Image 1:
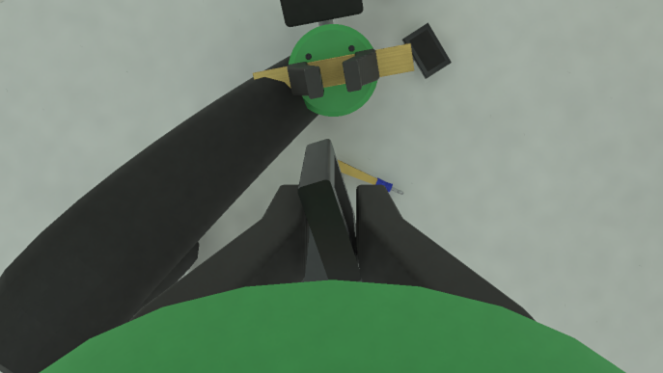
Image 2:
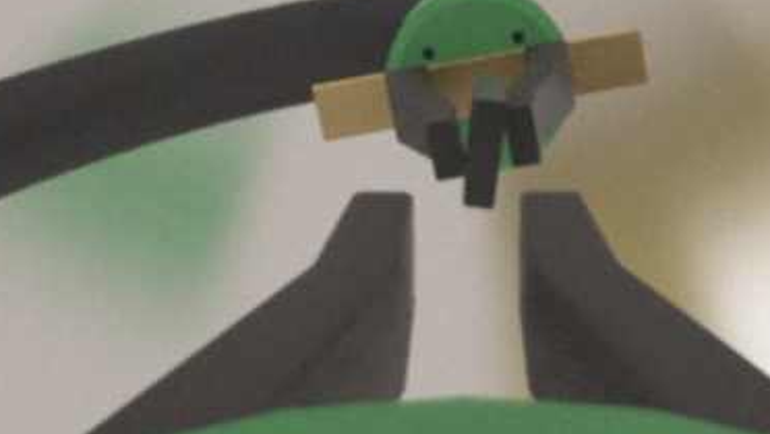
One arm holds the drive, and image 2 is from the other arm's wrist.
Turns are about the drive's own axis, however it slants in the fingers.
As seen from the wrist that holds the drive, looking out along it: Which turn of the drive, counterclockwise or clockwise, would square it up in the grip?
Clockwise
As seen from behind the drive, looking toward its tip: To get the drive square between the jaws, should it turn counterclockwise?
No
